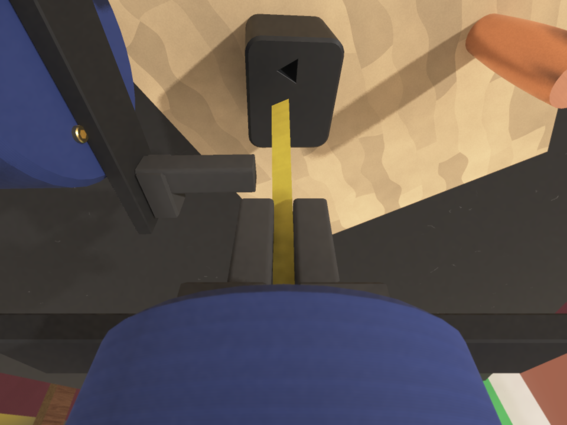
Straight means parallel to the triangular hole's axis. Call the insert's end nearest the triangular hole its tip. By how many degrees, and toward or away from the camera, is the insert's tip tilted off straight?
22 degrees, toward the camera.

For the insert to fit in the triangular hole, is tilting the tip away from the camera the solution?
Yes

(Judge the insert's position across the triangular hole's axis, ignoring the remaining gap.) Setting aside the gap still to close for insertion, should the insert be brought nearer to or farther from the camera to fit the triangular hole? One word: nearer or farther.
nearer

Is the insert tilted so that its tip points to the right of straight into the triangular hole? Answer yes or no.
yes

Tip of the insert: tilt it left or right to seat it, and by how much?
Left by 9°

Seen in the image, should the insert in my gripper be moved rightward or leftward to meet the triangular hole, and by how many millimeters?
Rightward, 6.5 mm

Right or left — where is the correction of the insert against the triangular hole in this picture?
Right

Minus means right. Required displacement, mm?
-6.5 mm
